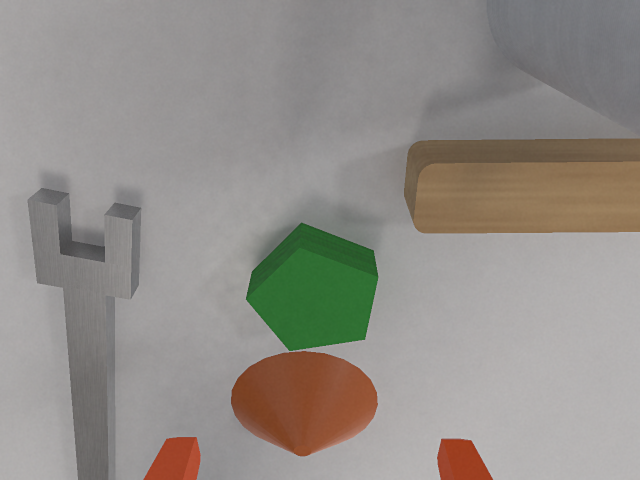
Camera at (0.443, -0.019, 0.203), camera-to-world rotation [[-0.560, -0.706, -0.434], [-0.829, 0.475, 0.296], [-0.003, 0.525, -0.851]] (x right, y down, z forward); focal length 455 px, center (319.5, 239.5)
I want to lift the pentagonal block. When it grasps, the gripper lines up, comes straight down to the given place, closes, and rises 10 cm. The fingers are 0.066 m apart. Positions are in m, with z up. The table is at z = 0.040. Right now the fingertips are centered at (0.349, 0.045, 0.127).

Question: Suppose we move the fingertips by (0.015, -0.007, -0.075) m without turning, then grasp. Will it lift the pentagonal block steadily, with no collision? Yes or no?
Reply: No

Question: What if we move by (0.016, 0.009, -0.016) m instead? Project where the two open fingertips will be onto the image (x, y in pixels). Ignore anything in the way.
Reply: (151, 381) and (375, 383)

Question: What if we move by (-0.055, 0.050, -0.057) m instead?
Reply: (225, 431) and (367, 432)

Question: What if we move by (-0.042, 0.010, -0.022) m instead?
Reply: (270, 459) and (453, 460)

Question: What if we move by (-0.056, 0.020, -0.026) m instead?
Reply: (273, 476) and (442, 477)

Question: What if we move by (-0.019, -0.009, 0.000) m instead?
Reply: (265, 469) and (495, 471)

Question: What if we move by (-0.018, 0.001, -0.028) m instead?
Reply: (249, 399) and (441, 400)
